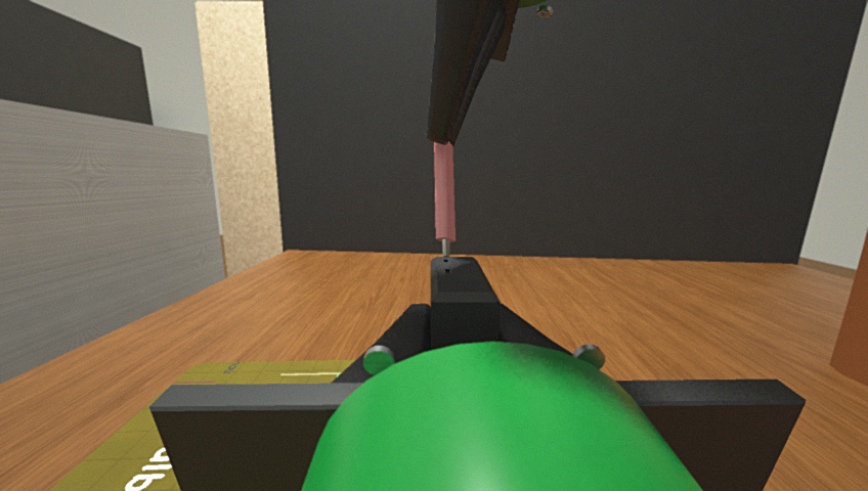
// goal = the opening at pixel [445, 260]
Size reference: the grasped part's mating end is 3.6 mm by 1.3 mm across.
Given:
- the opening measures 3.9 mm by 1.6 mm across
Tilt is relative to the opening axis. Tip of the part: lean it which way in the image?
Left
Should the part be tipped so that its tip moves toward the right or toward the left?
Its tip should move toward the left.
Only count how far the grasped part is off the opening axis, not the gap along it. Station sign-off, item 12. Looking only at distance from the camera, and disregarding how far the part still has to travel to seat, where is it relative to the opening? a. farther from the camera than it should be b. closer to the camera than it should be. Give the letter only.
b
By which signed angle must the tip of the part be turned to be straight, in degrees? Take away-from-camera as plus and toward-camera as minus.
+23°
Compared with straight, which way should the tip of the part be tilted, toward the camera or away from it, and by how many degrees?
Away from the camera, 23°
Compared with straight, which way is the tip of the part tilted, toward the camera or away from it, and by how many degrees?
Toward the camera, 23°
